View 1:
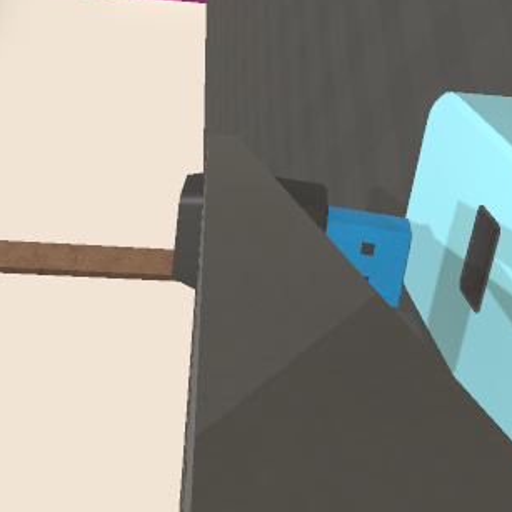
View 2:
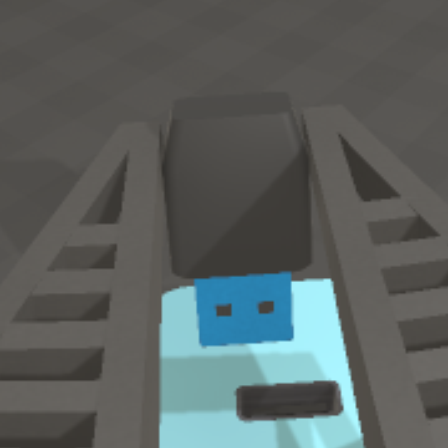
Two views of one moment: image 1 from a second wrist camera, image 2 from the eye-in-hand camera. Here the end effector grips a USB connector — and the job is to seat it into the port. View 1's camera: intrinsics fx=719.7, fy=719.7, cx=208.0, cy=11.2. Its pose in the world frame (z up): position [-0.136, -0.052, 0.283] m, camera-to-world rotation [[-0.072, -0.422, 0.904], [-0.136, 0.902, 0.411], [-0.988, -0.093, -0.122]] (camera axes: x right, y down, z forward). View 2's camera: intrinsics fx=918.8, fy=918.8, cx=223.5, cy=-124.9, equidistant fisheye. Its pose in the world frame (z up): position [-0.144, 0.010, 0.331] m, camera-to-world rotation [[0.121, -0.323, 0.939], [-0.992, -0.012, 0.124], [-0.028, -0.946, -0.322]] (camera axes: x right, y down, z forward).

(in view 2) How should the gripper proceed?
Swing the USB connector's rear end 2° right and 13° to the near side, pivoting on its tip. Move the USB connector 5.6 mm right and 5.4 mm to the near side. Then slide it straight in.
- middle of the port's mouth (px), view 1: [479, 258]
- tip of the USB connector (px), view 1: [403, 262]
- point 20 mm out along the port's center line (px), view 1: [336, 250]
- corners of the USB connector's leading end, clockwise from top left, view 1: [408, 217], [413, 234], [398, 308], [395, 289]
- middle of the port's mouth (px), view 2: [289, 400]
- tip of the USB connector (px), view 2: [246, 335]
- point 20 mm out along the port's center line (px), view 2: [291, 298]
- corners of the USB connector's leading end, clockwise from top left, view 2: [199, 329], [290, 322], [293, 341], [200, 348]
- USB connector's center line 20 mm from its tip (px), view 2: [237, 202]
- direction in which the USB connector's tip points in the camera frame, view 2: [0.06, 0.99, 0.09]
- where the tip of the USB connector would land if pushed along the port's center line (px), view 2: [246, 371]
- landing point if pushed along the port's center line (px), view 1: [453, 265]
